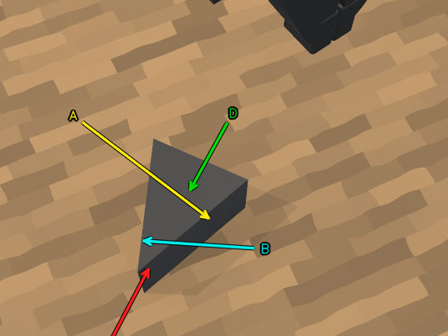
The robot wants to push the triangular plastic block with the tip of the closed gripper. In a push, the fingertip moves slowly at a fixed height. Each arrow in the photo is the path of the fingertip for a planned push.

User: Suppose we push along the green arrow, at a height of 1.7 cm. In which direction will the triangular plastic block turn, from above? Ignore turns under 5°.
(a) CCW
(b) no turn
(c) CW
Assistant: b
